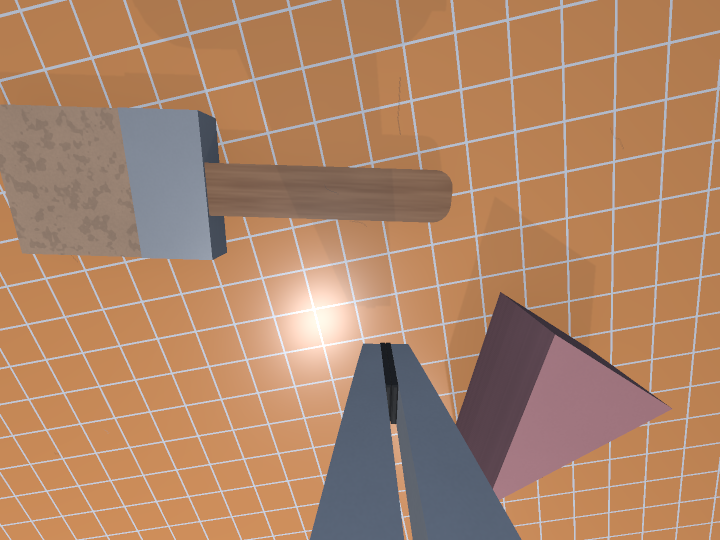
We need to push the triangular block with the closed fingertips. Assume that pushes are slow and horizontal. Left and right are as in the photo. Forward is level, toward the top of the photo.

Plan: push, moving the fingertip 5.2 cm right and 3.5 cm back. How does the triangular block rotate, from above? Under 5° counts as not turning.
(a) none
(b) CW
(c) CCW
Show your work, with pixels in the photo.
The push goes from (384, 358) to (509, 434).
In the photo, it goes mostly right.
The center of mass is at (536, 385).
The push's line passes below the center of mass.
Pushing right, below the center of mass, turns it counterclockwise.
Answer: c
